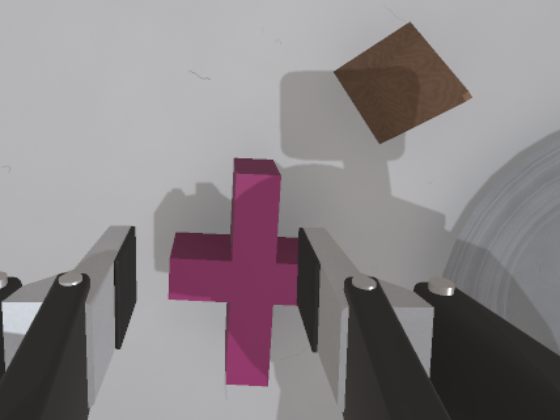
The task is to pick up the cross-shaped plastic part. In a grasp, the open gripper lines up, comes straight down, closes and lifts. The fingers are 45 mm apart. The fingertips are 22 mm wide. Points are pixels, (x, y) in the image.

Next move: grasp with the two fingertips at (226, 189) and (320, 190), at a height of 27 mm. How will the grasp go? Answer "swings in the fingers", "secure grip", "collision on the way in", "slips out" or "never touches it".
secure grip
